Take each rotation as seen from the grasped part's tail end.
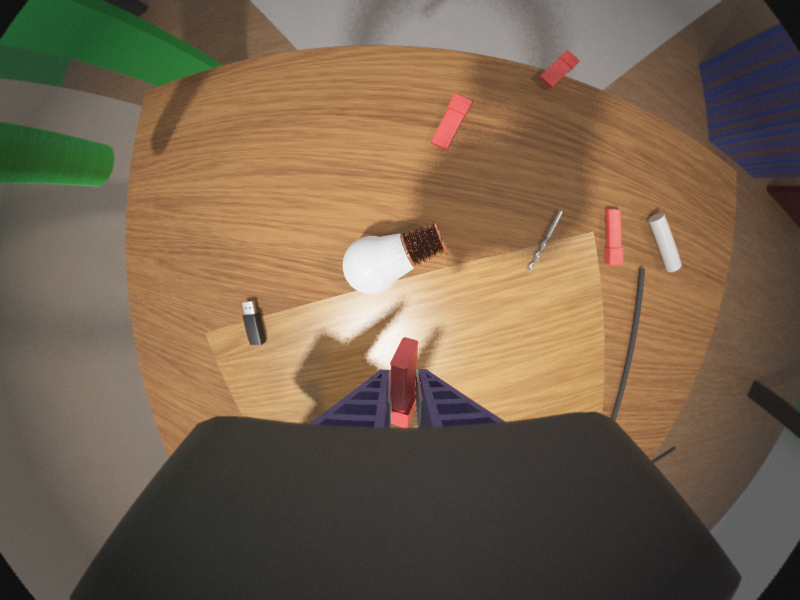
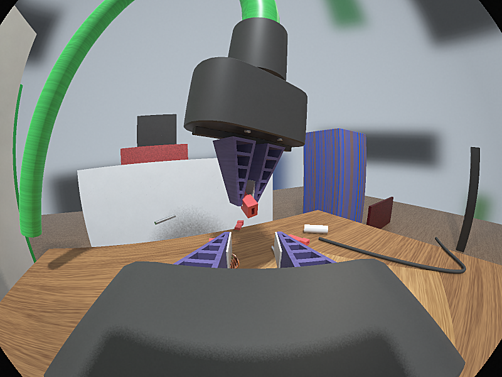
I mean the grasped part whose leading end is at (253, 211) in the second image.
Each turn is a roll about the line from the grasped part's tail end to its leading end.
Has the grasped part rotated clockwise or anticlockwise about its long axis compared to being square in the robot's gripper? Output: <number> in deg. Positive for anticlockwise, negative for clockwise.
-21
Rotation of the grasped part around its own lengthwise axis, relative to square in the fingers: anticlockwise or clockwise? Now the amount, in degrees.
21° clockwise
